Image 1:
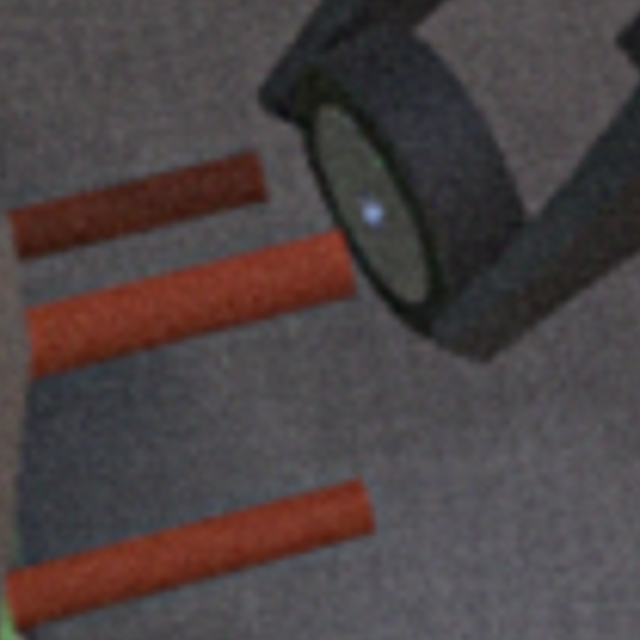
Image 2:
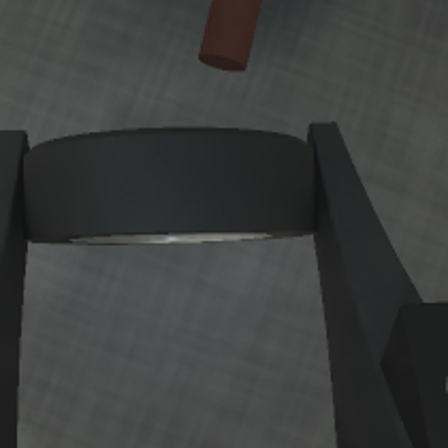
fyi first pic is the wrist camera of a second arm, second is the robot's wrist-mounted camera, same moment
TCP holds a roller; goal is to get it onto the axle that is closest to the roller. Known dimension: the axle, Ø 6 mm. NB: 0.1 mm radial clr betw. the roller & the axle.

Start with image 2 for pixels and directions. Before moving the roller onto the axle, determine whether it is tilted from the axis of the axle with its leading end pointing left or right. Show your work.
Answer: Leading end at (168, 151)
10 mm back along its center line: (170, 232)
If it were straight, that would be at (149, 230)
The difference has a component of 21.4 px right
At about 8.21 px/mm, that's 21.4 / 8.21 = 2.6 mm
Its back end leans asin(2.6 / 10) = 15° that way, so its leading end points left
Final answer: left
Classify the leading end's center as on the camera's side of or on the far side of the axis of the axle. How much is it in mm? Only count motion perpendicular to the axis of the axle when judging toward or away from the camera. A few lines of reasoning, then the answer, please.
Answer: Image 2: leading end at (168, 151), axle at (222, 63)
Image 1: leading end at (369, 206), axle at (262, 175)
Let g be the gap along the axis, d the offset away from image 2's camera, and s the offset to the right in image 2
s ≈ -3.8 mm
In image 2 it looks 12.0 mm out along the axis: 0.96 g + 0.27 d + 0.01 s = 12.0
In image 1 it looks 6.3 mm across the axis (down is positive): 0.61 d - 0.79 s = 6.3
Solving: g = 11.0 mm, d = 5.4 mm
Final answer: 5.4 mm to the far side
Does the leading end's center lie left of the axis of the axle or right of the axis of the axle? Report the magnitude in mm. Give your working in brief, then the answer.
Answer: Leading end at (168, 151), axle at (222, 63)
Gap along the axis ≈ 11.0 mm
Pushed straight on, it lands at (189, 67)
Its miss has a component of 31.2 px left
Scale that way ≈ 8.16 px/mm
Offset = 31.2 / 8.16 = 3.8 mm
Final answer: 3.8 mm left
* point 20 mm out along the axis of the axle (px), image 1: (434, 132)
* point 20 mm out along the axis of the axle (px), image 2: (183, 226)
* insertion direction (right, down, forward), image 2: [0.23, -0.96, 0.16]
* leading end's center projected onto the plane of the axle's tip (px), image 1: (275, 230)
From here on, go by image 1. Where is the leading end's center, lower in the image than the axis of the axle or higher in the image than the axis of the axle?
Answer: lower
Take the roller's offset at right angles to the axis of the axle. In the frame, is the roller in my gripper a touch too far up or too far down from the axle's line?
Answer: down
